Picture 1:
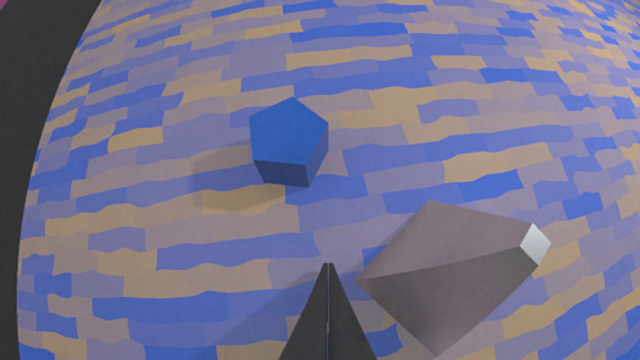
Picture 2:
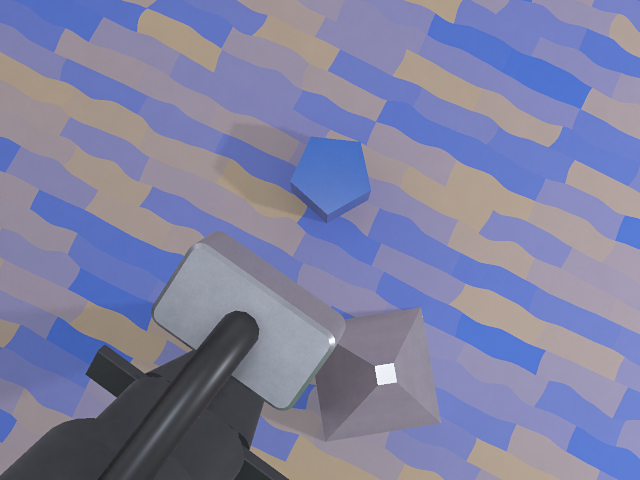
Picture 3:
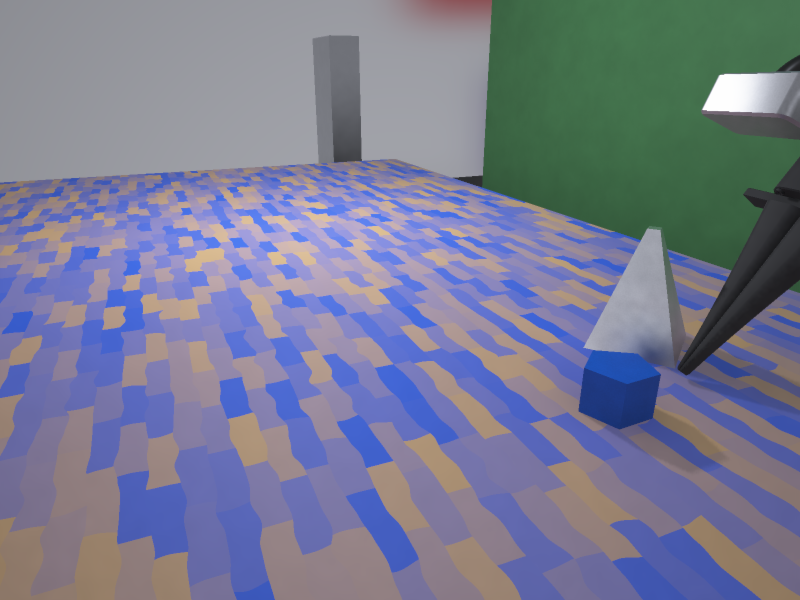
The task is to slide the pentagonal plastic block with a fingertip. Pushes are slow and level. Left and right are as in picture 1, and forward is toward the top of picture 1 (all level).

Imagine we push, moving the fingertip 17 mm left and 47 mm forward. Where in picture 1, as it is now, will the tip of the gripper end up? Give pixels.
[294, 176]

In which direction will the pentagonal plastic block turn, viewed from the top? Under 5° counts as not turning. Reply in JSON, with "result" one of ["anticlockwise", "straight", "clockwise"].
{"result": "straight"}

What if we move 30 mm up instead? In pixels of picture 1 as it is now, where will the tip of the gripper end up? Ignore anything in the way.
[327, 259]
